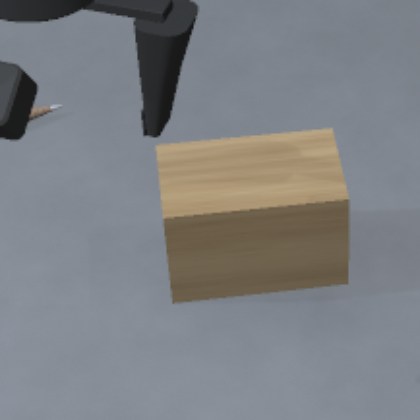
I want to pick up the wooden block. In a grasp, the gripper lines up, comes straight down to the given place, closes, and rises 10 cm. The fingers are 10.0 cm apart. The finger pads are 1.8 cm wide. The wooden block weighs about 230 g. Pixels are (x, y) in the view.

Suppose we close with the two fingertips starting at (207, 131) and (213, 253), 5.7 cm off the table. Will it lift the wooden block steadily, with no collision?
Yes
